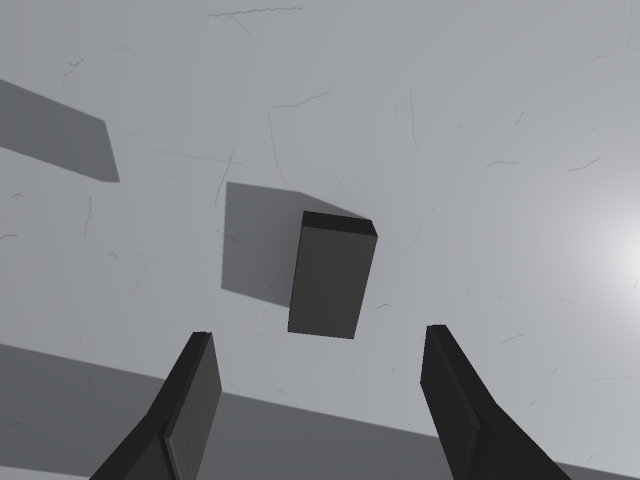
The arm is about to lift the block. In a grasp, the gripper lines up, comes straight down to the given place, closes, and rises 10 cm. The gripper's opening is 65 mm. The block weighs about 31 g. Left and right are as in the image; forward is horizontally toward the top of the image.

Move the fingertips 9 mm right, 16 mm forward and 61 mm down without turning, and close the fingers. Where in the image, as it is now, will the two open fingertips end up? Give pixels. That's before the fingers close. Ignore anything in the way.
(266, 237) and (409, 233)

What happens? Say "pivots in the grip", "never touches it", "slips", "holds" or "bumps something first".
holds
